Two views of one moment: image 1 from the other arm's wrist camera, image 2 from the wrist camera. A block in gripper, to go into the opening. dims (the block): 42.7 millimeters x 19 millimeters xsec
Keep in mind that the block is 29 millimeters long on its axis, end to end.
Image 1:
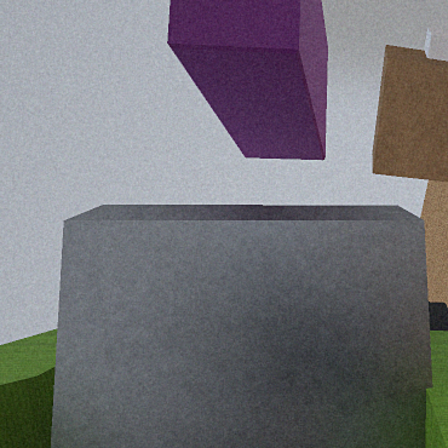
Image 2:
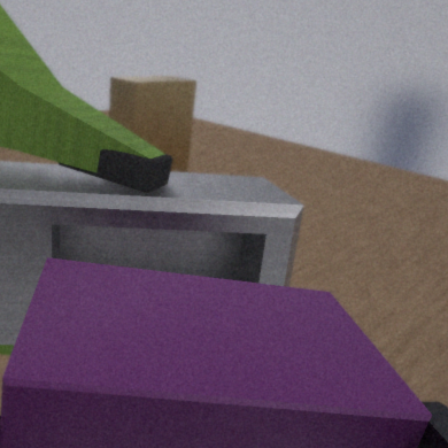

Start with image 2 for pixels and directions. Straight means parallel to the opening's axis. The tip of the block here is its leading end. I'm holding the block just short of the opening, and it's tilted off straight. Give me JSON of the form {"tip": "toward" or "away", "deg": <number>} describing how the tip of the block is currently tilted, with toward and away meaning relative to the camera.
{"tip": "toward", "deg": 2}
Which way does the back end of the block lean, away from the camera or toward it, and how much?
Away from the camera, 2 degrees.
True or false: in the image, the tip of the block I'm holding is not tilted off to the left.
True
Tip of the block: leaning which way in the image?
Right
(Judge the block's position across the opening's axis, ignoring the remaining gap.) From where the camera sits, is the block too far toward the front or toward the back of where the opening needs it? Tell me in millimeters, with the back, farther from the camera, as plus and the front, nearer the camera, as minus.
-2.5 mm
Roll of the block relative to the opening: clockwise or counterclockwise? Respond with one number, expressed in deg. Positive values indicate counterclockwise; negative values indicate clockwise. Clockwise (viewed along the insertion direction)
-5
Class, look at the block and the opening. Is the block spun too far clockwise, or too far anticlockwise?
clockwise
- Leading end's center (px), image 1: [265, 117]
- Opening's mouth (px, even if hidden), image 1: [281, 267]
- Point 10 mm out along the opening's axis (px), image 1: [281, 214]
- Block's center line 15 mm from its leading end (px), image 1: [268, 44]
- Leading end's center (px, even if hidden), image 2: [182, 329]
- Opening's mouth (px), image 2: [158, 275]
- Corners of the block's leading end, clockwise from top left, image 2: [50, 259], [325, 292], [294, 388], [41, 365]
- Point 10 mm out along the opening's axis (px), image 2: [163, 295]
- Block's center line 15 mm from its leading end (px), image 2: [194, 388]
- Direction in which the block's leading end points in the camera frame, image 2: [-0.08, -0.39, 0.92]
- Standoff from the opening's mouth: 29.4 mm
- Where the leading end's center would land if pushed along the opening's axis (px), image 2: [163, 262]
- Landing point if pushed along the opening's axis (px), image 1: [265, 268]
